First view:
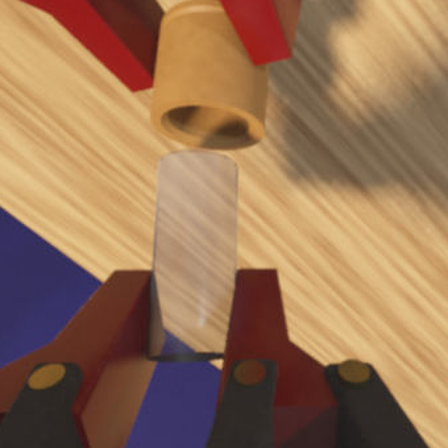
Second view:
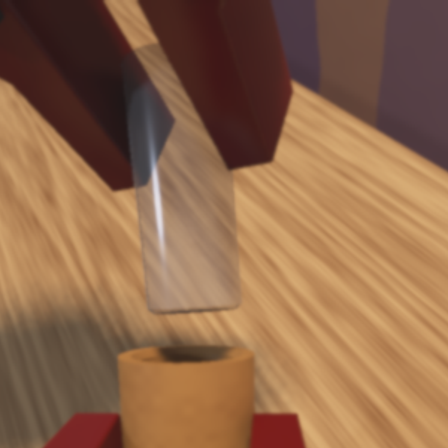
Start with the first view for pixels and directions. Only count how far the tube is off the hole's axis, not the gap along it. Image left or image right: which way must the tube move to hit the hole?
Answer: Image right
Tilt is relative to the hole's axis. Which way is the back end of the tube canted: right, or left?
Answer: It's canted right.
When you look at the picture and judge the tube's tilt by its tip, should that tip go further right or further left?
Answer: The tip should go further right.
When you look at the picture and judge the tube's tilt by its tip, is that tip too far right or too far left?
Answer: The tip is too far left.
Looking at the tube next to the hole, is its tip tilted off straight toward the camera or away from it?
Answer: Its tip is tilted off away from the camera.
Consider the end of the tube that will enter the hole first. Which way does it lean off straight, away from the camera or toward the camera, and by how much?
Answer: Away from the camera, 1.7°
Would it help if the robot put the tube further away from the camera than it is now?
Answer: No
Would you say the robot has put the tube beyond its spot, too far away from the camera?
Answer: Yes
